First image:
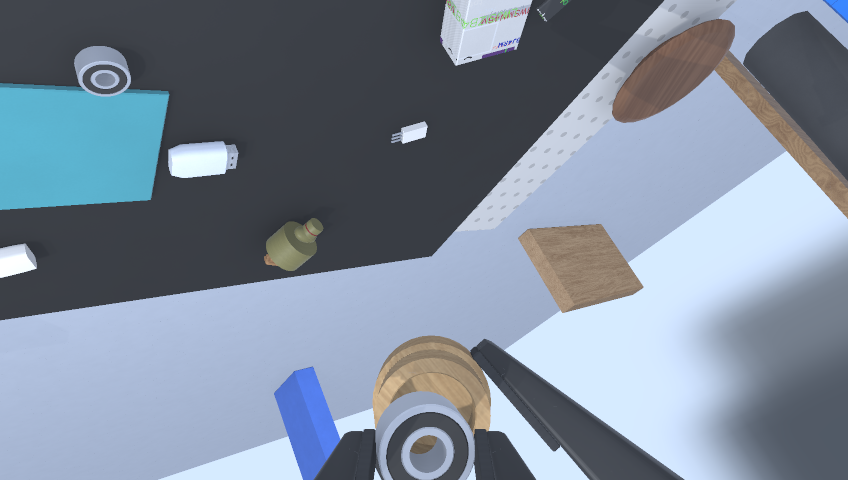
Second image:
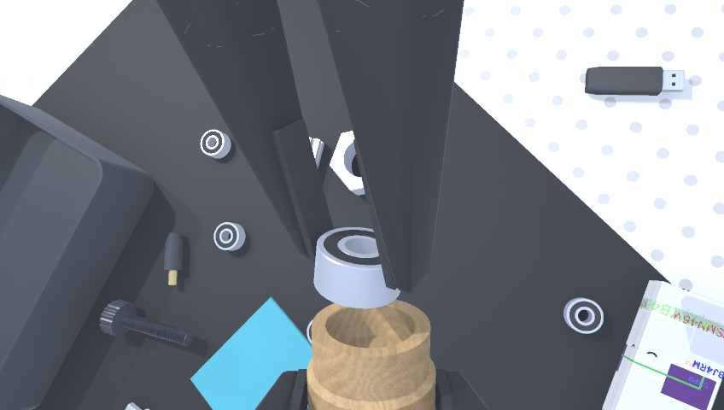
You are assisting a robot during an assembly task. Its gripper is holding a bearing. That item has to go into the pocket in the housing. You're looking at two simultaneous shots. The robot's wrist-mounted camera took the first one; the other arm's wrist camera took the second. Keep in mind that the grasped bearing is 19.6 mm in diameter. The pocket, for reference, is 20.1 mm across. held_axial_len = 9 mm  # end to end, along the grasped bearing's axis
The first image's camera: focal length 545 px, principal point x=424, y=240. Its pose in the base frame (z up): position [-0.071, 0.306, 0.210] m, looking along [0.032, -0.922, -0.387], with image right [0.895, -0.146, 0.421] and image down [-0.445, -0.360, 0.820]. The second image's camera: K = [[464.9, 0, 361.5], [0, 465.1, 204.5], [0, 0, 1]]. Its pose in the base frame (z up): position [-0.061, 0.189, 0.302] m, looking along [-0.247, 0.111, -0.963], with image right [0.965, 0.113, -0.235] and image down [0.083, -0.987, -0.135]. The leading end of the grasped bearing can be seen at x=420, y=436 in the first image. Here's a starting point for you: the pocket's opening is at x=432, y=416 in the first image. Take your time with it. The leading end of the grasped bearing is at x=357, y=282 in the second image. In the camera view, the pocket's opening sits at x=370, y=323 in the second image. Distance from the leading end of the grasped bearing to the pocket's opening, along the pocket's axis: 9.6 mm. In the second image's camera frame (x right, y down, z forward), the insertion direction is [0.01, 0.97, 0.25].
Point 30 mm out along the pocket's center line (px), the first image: x=434, y=469
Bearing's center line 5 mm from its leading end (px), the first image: x=424, y=445
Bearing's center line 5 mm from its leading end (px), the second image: x=359, y=263
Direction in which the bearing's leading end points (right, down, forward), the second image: [-0.11, 0.92, 0.37]
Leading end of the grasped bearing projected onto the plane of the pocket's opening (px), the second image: x=357, y=321
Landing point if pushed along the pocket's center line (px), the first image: x=420, y=422
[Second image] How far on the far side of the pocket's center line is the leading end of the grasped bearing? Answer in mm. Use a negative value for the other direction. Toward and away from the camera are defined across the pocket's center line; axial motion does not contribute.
0.8
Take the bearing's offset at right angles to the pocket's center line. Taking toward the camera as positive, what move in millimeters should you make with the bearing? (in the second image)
0.8 mm
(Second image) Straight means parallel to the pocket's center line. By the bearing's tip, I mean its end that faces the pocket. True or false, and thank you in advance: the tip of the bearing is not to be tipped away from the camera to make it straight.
True
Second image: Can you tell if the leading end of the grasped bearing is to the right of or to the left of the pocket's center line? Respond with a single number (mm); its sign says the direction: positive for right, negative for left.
-2.9
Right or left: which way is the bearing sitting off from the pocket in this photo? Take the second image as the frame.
left
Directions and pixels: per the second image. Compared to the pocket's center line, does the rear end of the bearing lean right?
Yes
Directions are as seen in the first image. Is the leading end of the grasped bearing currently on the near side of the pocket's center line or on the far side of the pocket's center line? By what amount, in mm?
Far side, 1.3 mm
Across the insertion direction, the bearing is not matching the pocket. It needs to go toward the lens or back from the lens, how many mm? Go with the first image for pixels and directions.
Toward the lens, 1.3 mm.
